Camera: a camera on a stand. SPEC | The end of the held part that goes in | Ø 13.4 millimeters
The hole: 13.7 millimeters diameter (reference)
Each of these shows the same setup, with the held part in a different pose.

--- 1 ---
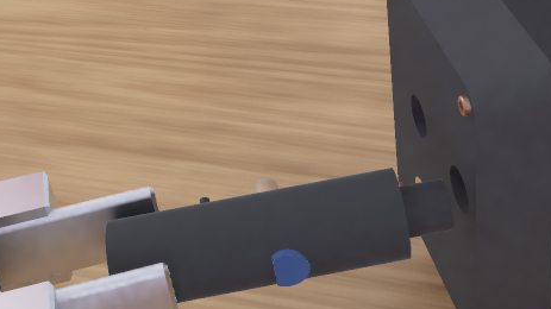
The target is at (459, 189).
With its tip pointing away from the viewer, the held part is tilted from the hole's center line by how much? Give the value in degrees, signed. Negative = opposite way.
-5.5

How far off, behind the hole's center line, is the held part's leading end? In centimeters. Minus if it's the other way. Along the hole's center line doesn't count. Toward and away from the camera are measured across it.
-1.2

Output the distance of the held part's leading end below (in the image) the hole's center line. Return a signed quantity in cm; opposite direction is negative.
0.3

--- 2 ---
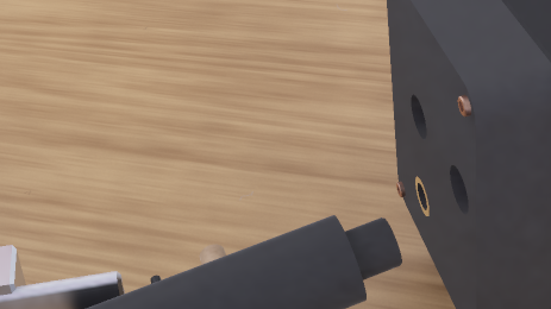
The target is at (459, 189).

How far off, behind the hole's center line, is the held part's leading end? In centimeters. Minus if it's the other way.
-0.2

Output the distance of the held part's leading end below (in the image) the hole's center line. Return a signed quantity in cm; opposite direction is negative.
0.9

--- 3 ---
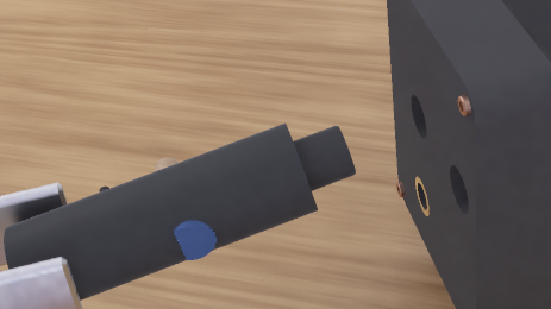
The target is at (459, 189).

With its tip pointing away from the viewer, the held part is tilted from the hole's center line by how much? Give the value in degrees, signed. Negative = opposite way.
-5.6

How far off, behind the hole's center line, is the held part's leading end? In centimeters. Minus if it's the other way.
-1.6

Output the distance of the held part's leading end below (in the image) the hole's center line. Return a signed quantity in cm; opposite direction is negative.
-1.7

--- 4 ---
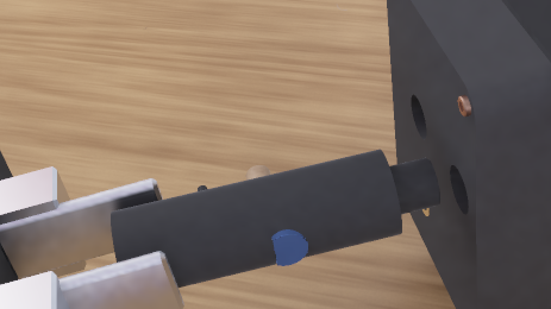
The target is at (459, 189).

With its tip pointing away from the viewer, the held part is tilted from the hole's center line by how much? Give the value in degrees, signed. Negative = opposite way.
-2.3

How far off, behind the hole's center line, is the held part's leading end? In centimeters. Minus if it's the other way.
0.2

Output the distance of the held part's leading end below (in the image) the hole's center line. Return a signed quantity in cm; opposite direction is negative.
-0.4

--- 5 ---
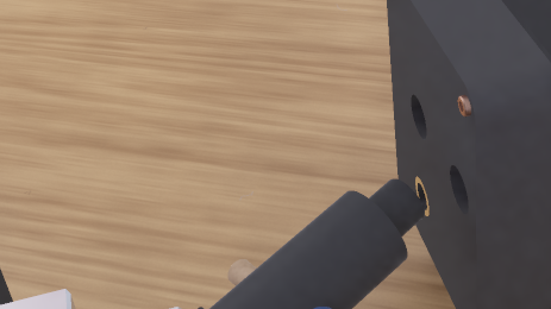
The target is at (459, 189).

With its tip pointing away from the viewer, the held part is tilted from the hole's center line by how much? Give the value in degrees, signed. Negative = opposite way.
12.5

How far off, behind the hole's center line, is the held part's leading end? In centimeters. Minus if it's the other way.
0.1

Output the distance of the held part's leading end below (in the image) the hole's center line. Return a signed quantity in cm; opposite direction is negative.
-0.1

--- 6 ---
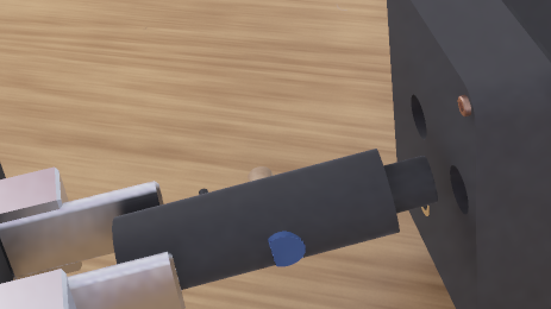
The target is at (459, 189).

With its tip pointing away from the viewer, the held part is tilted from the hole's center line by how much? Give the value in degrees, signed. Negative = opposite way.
-7.1

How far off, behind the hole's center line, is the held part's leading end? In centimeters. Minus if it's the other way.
0.2

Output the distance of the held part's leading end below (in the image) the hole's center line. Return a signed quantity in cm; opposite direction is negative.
-0.5

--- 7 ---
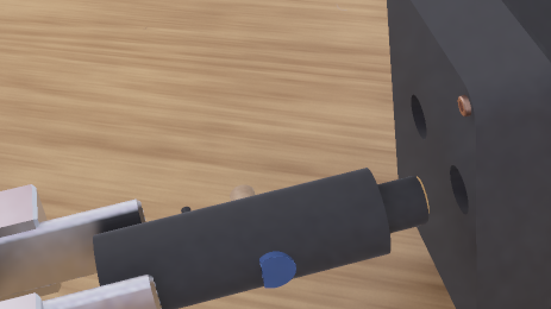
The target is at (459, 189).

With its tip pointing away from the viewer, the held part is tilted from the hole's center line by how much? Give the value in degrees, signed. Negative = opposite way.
0.0

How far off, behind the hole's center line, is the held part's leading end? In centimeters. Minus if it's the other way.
0.0

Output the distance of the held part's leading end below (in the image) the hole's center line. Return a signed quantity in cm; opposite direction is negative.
0.0

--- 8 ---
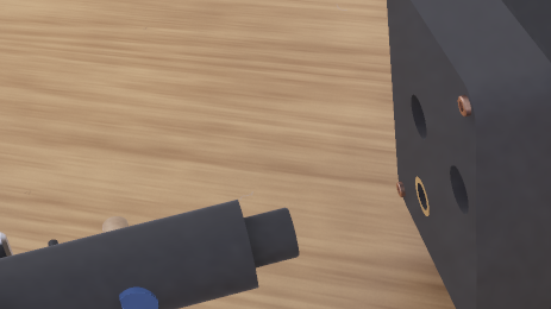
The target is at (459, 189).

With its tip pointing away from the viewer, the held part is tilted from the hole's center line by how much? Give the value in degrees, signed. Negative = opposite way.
0.0

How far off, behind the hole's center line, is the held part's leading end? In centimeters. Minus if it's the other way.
0.0

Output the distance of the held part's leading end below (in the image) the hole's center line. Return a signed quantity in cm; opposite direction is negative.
0.0
